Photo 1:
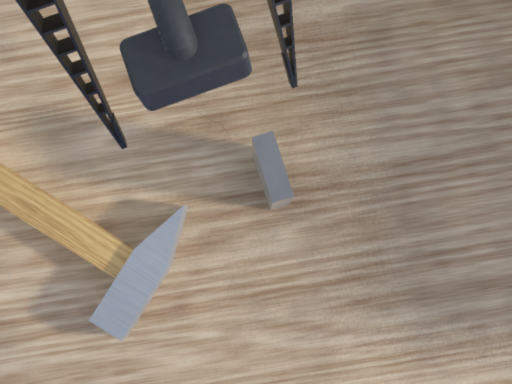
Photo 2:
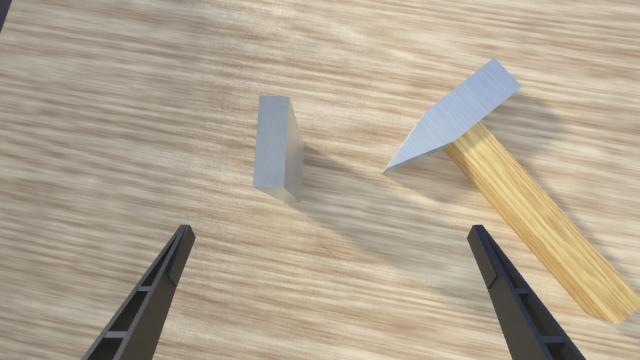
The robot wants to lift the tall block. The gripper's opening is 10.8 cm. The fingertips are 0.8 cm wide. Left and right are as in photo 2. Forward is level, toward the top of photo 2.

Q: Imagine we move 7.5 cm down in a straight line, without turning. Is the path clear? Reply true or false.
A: true
